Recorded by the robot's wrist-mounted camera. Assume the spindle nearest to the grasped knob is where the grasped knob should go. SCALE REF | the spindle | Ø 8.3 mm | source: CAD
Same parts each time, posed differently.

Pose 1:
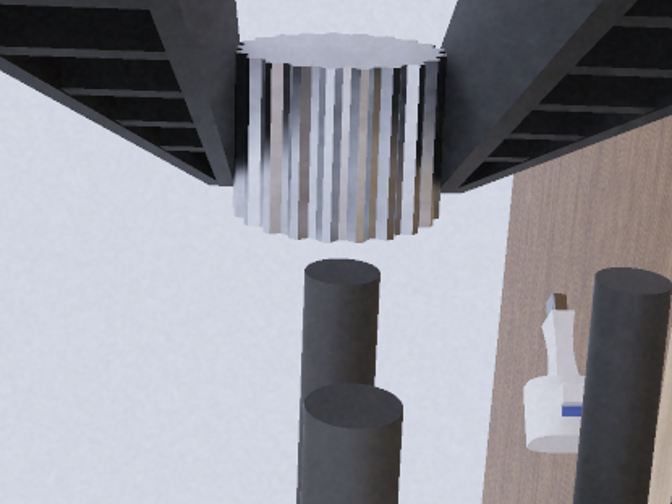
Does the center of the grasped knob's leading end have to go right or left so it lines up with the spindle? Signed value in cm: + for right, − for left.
0.10

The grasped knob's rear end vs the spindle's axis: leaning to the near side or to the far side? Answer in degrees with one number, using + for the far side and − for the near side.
0

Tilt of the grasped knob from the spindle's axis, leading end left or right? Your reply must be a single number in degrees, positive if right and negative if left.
1
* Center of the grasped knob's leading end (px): (335, 209)
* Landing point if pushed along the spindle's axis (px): (333, 258)

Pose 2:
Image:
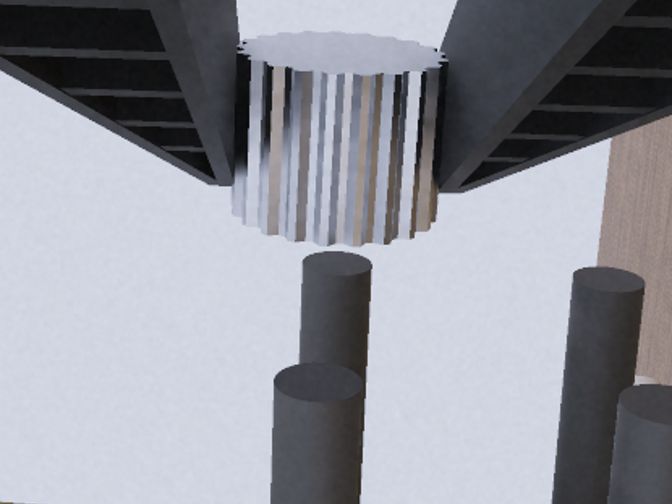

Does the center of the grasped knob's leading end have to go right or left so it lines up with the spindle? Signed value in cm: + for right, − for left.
0.07

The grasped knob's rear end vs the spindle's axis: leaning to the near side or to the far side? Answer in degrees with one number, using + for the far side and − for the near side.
-1

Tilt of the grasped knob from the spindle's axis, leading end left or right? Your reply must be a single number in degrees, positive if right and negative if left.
-1
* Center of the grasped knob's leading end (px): (333, 210)
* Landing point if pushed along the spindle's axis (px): (330, 284)

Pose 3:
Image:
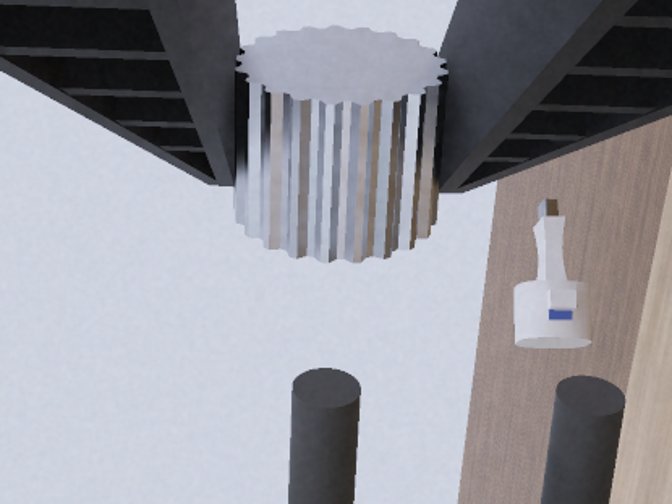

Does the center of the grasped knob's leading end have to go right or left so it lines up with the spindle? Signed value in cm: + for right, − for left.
0.00

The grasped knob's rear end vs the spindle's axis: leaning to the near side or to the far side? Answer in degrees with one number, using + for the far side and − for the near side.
-2

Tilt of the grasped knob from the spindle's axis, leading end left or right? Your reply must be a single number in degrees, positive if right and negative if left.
0
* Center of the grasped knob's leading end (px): (335, 211)
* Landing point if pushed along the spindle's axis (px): (326, 387)

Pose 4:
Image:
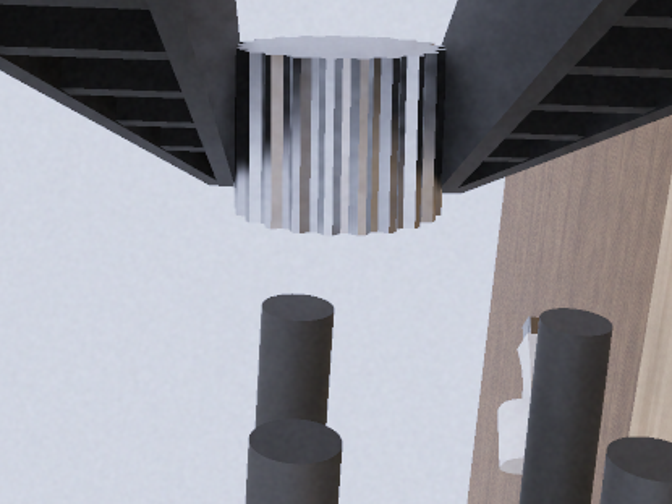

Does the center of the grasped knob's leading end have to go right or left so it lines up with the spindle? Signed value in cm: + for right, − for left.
-0.37

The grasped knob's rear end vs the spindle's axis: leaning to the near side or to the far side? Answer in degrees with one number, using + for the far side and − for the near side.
3

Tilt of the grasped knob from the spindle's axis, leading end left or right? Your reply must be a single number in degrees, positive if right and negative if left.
3
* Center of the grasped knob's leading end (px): (337, 208)
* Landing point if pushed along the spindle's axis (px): (330, 313)
